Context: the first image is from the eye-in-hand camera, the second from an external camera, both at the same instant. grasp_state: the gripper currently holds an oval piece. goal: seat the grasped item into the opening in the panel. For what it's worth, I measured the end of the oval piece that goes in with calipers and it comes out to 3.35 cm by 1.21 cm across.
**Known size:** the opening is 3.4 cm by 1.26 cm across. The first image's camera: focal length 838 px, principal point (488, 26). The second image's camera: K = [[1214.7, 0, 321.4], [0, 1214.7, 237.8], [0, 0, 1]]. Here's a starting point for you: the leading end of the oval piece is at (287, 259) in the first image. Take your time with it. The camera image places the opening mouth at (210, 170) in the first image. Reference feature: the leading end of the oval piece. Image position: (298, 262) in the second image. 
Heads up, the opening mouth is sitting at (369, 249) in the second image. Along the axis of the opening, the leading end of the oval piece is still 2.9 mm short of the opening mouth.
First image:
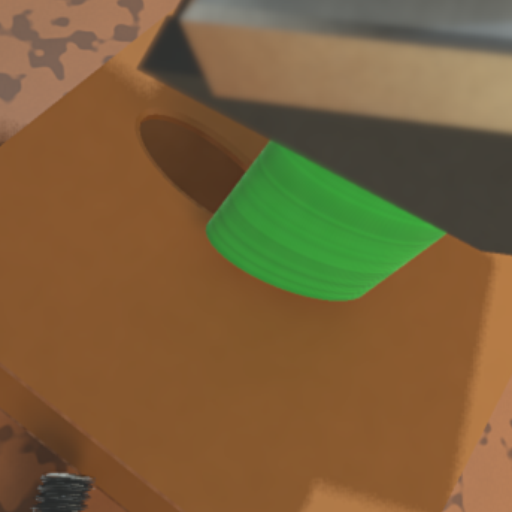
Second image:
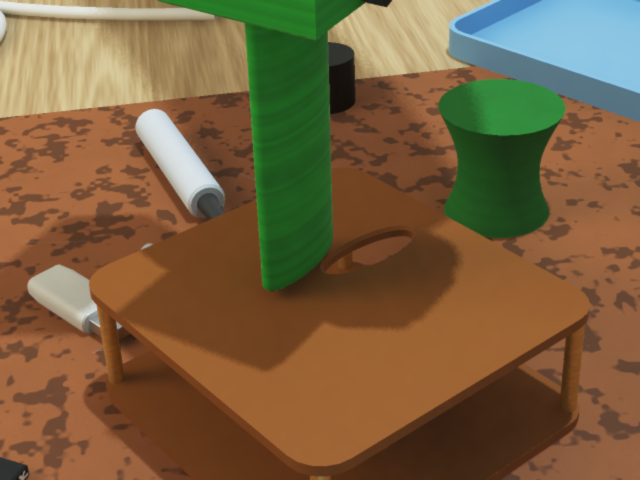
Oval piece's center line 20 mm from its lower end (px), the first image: (324, 223)
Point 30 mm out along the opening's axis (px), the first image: (248, 105)
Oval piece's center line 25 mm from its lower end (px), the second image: (295, 190)
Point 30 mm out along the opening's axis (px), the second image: (367, 161)
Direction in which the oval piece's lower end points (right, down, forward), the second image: [0.03, 0.82, 0.58]
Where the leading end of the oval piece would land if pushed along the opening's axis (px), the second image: (299, 270)
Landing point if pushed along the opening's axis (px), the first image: (283, 264)
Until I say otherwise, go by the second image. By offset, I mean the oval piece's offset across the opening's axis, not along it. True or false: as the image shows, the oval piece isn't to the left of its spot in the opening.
False
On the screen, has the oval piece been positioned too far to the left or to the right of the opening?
It has been positioned too far to the left.
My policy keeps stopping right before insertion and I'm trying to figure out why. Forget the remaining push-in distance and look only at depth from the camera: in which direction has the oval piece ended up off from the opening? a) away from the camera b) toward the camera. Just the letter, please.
b
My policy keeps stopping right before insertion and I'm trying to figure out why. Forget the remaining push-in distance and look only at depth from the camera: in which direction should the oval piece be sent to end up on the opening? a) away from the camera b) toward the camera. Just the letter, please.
a
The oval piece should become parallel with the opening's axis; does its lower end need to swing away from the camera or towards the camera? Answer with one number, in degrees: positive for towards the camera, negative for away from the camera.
3
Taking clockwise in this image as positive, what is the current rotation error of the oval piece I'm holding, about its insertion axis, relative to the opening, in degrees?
-19°
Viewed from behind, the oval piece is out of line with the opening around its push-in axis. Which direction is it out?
Counterclockwise
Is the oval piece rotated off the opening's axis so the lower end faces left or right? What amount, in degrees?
1 deg left
